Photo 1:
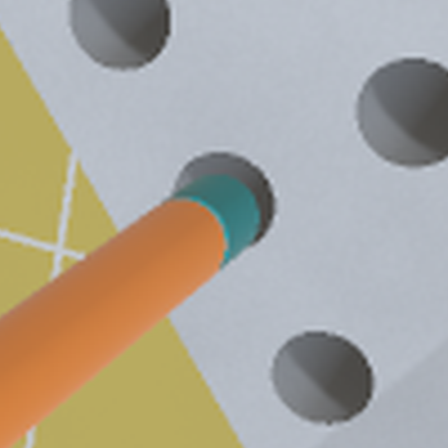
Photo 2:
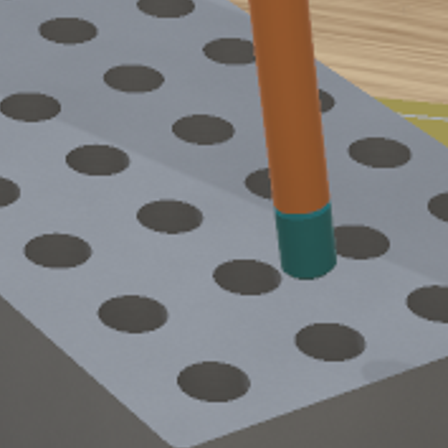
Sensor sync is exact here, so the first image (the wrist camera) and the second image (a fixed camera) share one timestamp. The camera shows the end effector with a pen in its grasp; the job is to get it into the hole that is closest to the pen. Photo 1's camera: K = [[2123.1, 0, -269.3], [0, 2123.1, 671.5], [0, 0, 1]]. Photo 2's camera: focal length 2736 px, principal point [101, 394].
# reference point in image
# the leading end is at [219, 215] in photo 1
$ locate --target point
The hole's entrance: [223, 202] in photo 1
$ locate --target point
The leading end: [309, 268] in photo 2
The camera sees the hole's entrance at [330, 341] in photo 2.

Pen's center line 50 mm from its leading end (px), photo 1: [44, 350]
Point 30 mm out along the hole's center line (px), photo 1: [122, 320]
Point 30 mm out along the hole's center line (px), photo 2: [345, 179]
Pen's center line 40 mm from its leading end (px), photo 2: [283, 42]
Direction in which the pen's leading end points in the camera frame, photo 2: [0.14, 0.83, 0.53]
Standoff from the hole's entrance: 12 mm
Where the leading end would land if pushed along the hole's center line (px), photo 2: [304, 330]
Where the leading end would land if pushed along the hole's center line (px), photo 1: [255, 172]
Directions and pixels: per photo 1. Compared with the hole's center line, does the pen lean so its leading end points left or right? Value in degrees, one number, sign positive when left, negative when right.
0
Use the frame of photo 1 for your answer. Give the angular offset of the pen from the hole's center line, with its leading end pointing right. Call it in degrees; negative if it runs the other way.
0
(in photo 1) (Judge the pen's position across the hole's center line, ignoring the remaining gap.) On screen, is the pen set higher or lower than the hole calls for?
higher
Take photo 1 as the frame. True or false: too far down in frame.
False
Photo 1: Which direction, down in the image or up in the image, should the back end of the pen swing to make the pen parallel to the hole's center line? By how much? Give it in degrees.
Down, 10°
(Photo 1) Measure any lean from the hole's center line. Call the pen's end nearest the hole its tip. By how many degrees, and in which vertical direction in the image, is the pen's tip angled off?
10° down
